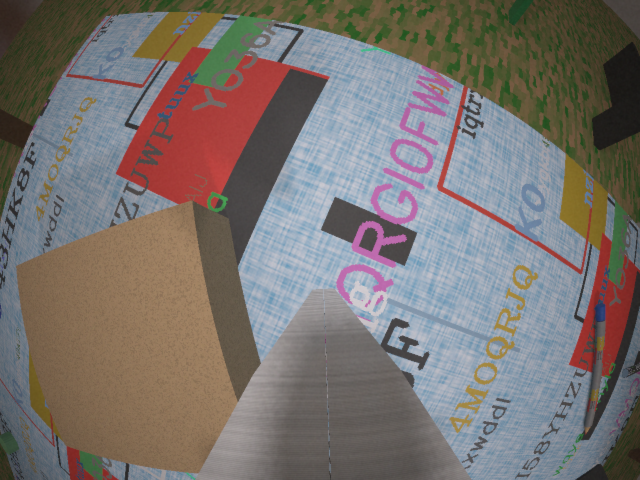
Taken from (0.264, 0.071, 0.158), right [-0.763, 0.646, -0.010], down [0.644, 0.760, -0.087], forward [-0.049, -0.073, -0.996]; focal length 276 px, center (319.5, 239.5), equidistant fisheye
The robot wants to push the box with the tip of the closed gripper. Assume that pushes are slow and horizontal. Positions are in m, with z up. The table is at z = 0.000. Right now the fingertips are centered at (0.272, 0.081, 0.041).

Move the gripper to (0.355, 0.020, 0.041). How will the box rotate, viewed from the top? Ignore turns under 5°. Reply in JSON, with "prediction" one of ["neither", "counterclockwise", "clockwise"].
{"prediction": "counterclockwise"}
